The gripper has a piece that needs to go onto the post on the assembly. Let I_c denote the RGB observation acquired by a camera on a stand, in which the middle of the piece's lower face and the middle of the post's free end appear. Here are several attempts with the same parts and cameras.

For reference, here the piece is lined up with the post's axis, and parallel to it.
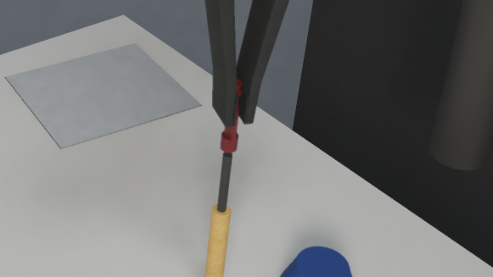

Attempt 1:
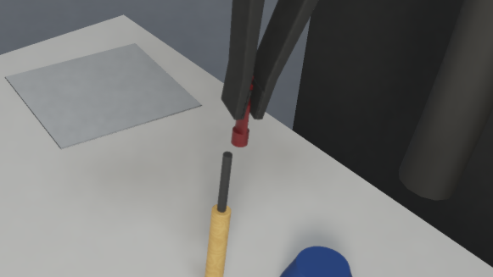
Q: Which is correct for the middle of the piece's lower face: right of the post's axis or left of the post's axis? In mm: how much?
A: 6.2 mm right
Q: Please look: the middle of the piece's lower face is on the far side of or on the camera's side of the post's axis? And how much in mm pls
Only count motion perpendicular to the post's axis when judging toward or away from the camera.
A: 9.7 mm to the far side
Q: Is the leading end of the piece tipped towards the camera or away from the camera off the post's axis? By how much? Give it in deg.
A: 3° towards
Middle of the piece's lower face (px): [239, 142]
